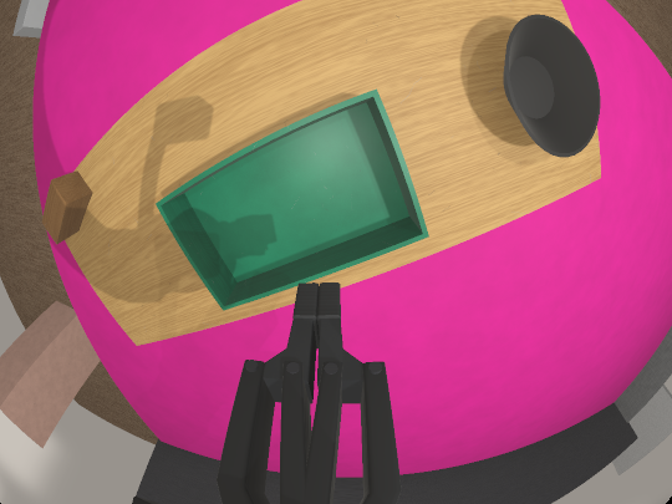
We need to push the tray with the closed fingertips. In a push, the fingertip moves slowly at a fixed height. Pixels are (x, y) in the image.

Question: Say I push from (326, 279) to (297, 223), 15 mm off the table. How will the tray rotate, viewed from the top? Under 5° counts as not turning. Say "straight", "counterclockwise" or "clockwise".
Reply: straight
